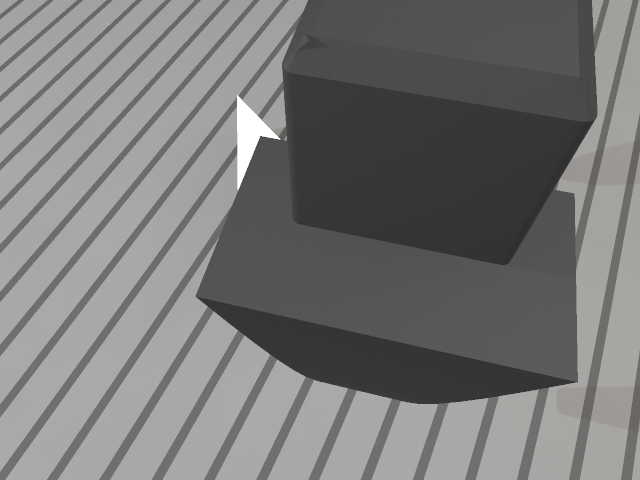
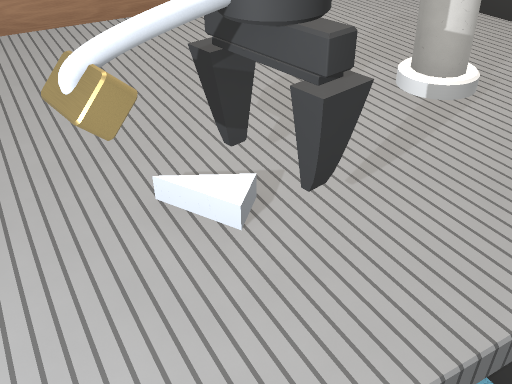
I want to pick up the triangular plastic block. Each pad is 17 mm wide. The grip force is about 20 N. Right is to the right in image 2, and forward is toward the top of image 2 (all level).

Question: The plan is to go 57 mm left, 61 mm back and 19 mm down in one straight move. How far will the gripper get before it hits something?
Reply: About 45 mm
